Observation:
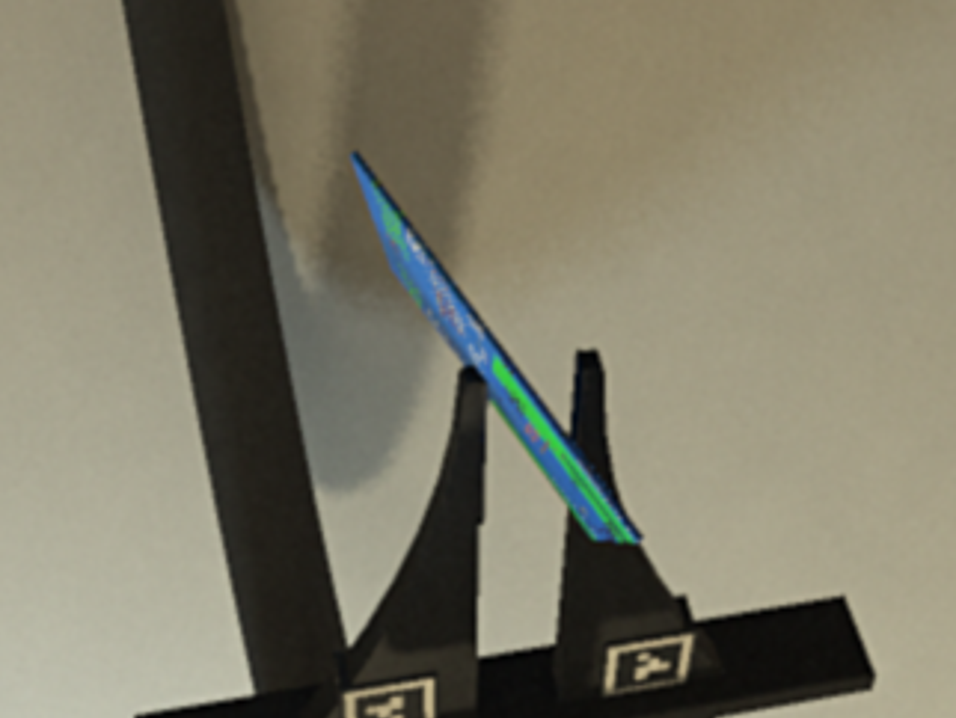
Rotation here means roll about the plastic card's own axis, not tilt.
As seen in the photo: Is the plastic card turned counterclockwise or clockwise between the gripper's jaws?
Counterclockwise
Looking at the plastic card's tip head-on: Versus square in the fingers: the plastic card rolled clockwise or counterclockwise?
Counterclockwise
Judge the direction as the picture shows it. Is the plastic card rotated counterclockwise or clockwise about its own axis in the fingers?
Counterclockwise
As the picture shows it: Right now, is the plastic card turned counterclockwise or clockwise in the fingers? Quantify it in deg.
28.1° counterclockwise
